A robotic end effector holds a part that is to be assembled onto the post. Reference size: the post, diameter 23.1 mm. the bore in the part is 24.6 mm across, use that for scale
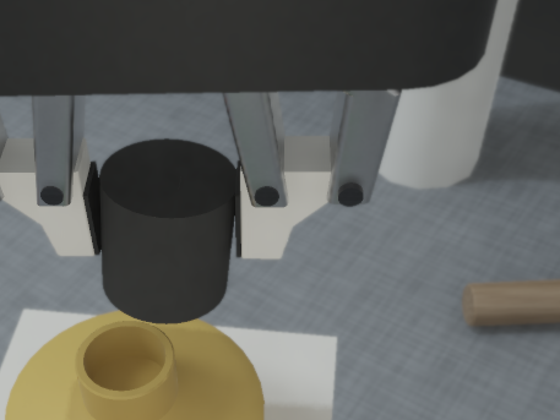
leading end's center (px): [164, 281]
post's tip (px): [124, 357]
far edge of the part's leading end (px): [157, 242]
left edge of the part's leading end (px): [102, 285]
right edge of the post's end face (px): [172, 350]
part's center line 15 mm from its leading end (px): [166, 228]
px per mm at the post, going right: 4.4
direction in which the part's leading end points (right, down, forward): [-0.01, 0.72, 0.69]
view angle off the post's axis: 39°
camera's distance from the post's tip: 18.9 cm
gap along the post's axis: 13.4 mm
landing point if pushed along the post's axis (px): [168, 321]
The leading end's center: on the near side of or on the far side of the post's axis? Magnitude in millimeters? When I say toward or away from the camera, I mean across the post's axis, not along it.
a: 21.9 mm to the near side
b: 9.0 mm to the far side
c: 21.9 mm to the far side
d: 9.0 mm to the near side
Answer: b
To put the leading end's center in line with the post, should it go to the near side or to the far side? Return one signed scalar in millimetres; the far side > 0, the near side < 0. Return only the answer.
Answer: -9.0
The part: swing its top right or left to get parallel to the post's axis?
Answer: left
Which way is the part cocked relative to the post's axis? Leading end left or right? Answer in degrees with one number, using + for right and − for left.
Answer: -7
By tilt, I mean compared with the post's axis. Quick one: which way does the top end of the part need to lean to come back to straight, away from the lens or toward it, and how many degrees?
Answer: Toward the lens, 4°
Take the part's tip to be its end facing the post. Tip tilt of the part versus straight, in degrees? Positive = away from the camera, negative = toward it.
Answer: -4°
